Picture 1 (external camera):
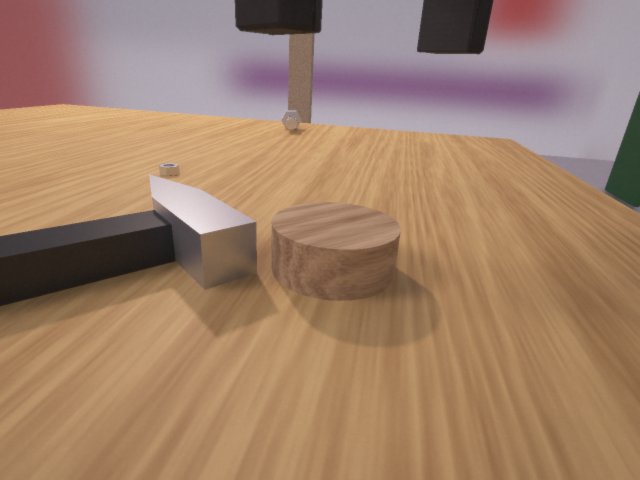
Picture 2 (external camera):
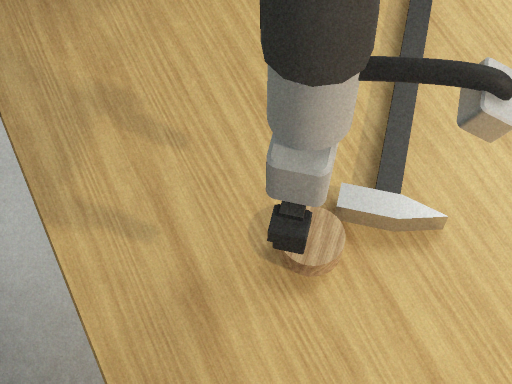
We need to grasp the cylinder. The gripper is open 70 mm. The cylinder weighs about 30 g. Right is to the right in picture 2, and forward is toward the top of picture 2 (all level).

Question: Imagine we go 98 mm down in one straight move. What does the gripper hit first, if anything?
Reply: The table
